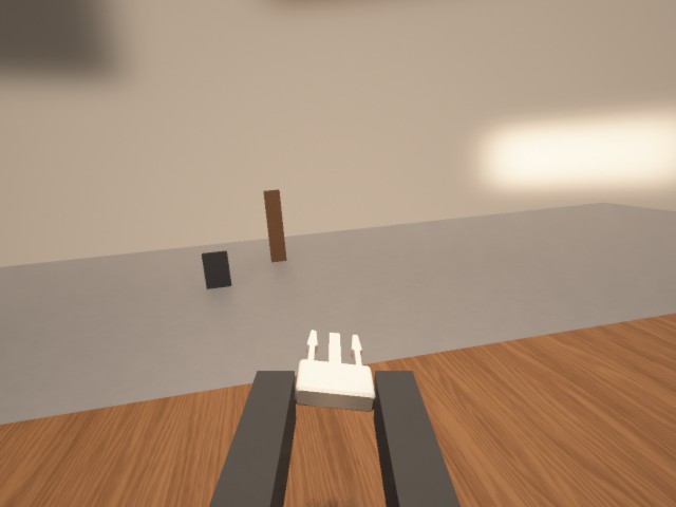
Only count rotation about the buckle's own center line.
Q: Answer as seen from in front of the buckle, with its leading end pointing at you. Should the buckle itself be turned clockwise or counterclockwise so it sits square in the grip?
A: Clockwise

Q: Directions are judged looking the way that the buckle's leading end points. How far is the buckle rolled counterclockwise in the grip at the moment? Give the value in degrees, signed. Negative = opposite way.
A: -7

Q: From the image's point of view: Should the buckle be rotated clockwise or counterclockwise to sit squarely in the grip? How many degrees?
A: Counterclockwise, 7 degrees

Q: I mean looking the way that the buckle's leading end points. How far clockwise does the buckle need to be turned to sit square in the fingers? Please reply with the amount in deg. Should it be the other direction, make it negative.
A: -7
